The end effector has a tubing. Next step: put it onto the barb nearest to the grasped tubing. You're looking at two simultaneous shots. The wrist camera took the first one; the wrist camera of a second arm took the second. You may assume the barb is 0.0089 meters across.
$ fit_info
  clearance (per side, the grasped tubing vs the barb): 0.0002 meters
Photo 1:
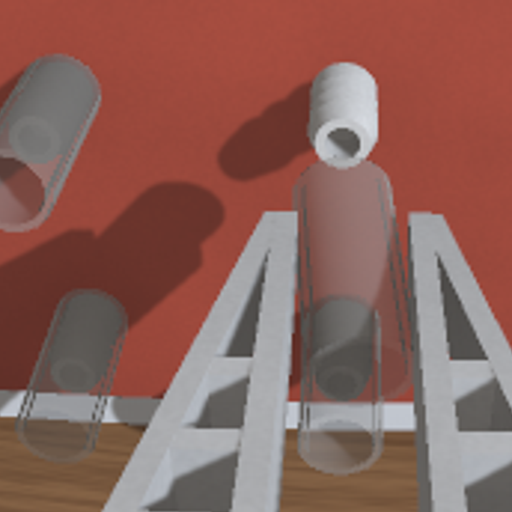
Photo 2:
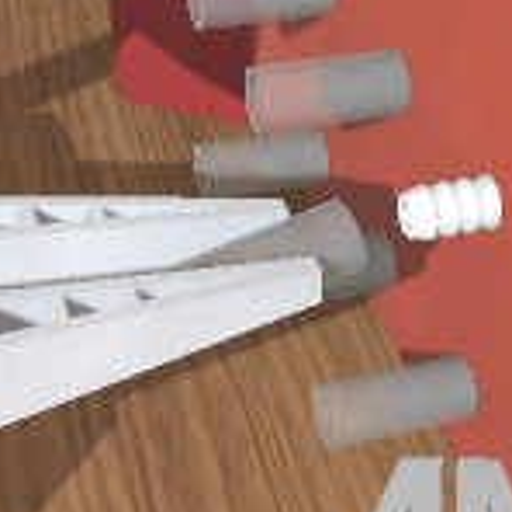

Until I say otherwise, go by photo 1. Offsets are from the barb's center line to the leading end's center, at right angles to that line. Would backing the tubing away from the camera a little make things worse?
Yes
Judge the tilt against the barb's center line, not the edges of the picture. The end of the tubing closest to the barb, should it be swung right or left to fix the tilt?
It should be swung right.
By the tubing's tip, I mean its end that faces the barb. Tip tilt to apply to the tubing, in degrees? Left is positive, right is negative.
-5°
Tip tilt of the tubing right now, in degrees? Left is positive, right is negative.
+5°
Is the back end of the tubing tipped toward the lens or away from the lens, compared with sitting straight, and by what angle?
Away from the lens, 11°
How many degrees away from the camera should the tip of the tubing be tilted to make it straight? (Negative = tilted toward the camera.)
11°
